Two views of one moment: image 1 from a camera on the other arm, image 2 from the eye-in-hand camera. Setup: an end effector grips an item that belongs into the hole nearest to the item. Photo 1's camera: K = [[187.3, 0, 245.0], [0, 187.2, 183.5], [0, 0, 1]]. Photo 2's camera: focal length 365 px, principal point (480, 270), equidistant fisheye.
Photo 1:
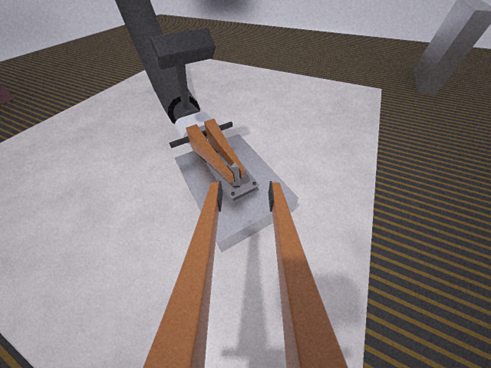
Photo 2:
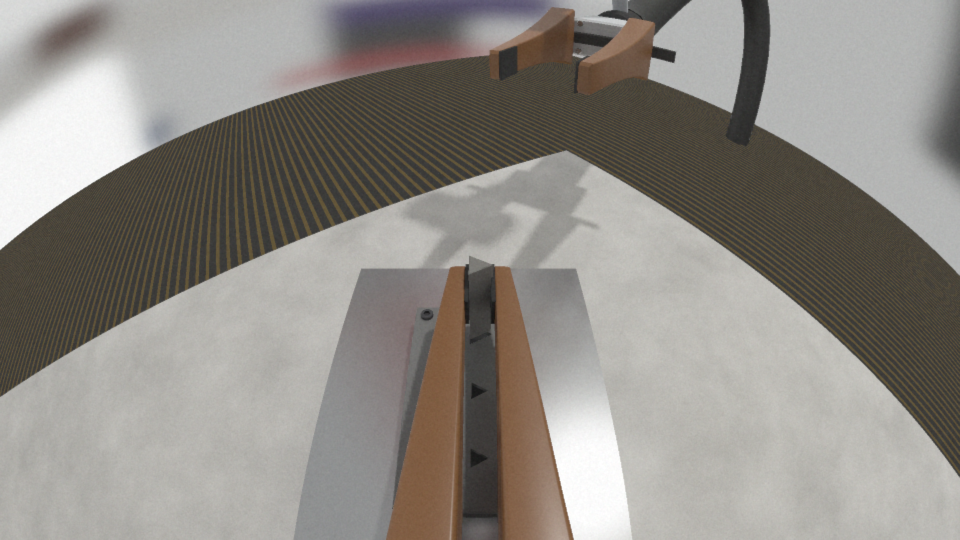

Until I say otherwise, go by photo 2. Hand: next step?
It's lined up and straight, so guide it straight in.
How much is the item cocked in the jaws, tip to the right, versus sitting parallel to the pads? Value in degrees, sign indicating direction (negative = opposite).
0
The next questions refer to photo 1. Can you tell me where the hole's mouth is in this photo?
(236, 185)
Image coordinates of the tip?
(236, 184)
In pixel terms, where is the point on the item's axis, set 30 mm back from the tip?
(235, 170)
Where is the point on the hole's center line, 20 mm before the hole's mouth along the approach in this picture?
(235, 176)
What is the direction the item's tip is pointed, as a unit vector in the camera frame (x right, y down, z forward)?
[0.01, 0.62, 0.78]
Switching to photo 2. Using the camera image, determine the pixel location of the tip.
(477, 330)
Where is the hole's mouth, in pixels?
(477, 334)
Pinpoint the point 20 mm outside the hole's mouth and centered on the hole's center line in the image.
(477, 304)
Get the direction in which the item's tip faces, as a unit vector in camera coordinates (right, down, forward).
[0.00, 0.73, 0.68]
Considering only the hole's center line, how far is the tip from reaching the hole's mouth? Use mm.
2.7 mm
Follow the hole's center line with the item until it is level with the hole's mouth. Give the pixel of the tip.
(477, 334)
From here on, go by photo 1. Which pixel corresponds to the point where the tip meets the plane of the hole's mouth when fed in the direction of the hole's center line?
(236, 185)
